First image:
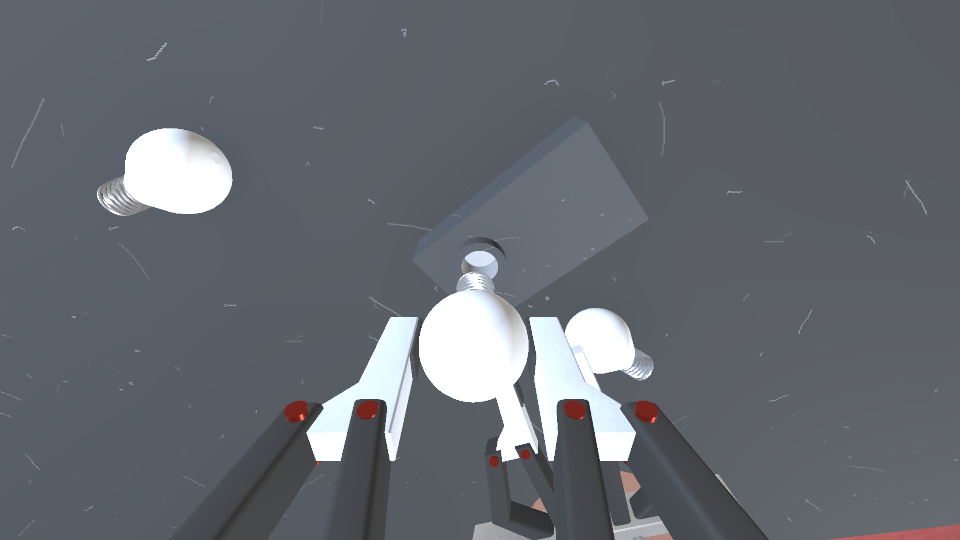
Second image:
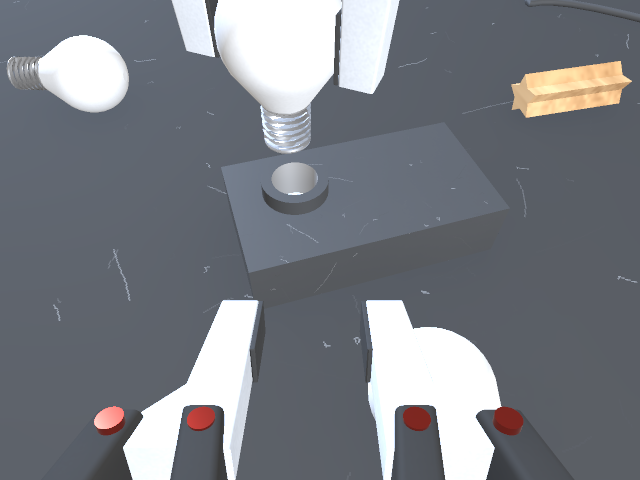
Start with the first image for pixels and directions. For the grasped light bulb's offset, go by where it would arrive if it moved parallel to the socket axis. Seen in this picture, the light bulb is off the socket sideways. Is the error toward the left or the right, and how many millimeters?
Toward the left, 1.6 mm
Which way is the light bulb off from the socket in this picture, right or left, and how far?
Left, 1.6 mm
